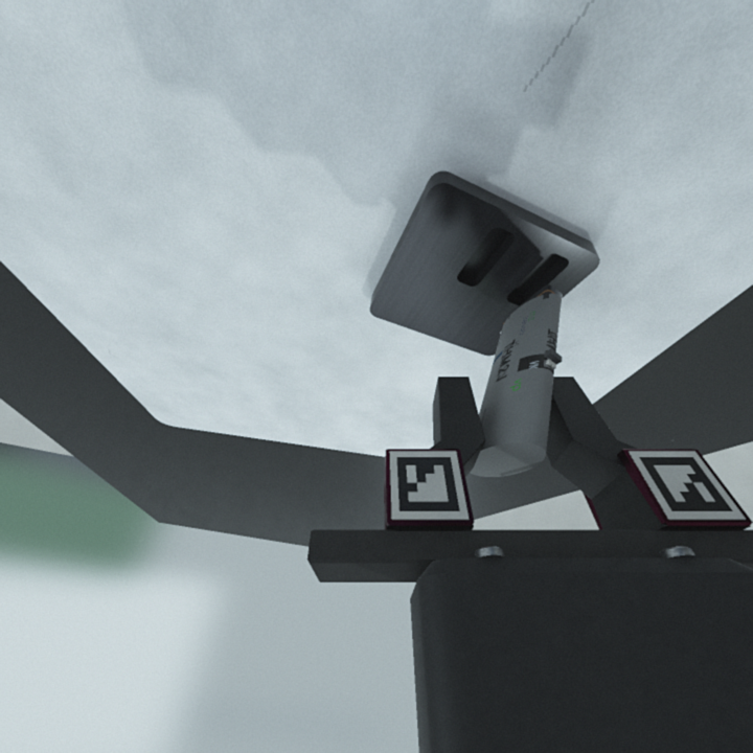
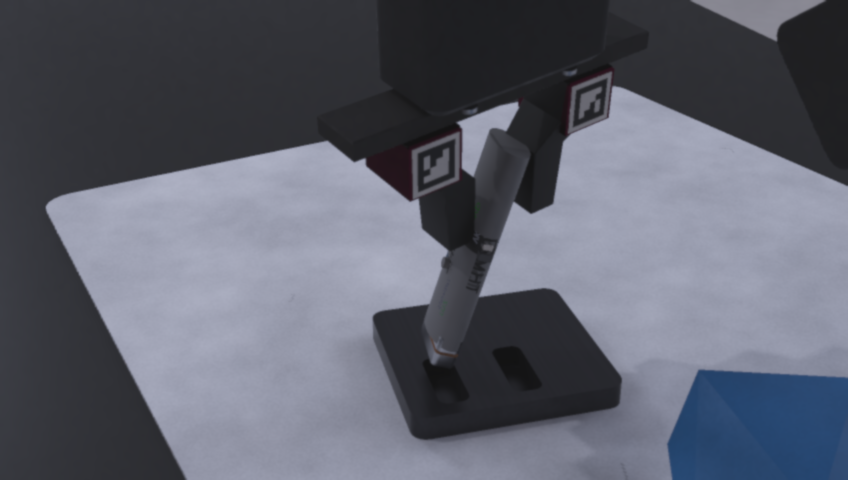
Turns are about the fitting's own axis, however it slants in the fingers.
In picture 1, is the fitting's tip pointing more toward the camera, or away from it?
Away
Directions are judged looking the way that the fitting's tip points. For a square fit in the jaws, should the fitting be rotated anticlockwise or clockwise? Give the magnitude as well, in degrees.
Anticlockwise, 28 deg
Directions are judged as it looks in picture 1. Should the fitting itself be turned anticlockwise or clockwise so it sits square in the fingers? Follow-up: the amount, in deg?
Anticlockwise, 28 deg
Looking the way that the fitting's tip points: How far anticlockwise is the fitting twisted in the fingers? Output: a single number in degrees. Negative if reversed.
-28
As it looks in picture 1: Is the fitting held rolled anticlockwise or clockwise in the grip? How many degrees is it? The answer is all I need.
Clockwise, 28 deg
